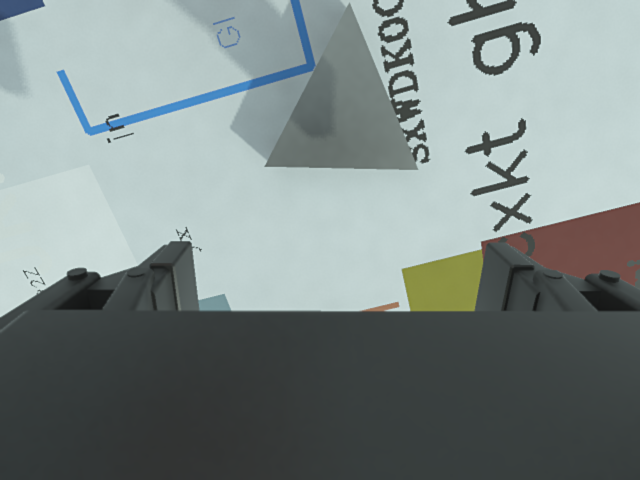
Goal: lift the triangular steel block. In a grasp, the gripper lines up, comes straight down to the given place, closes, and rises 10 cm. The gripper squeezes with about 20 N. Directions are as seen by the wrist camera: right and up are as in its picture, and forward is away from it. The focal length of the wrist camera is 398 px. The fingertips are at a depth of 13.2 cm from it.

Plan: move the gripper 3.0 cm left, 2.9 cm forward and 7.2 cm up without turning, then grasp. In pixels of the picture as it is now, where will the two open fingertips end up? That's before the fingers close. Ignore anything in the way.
(142, 92) and (376, 95)

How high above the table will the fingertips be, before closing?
0.6 cm

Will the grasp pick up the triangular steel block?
No.
